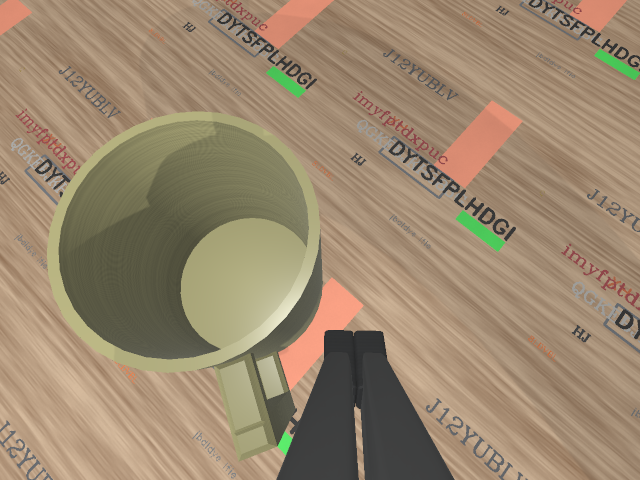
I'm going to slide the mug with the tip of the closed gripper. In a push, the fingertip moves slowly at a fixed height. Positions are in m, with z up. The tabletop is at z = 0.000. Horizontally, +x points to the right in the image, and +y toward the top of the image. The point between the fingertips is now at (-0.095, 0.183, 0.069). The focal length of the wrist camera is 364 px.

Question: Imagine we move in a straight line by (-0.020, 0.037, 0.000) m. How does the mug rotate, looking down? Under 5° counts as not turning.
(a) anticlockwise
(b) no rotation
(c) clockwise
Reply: a

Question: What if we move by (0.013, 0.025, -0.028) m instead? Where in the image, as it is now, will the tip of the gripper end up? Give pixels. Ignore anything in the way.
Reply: (376, 286)

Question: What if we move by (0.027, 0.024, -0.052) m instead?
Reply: (396, 295)

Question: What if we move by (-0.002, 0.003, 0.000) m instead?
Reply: (346, 331)

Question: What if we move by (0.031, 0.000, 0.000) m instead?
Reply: (439, 341)

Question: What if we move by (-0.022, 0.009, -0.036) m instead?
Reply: (299, 322)

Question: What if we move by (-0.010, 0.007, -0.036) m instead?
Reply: (324, 327)

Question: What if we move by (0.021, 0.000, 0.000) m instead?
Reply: (411, 341)

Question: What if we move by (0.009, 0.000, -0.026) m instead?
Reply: (370, 342)
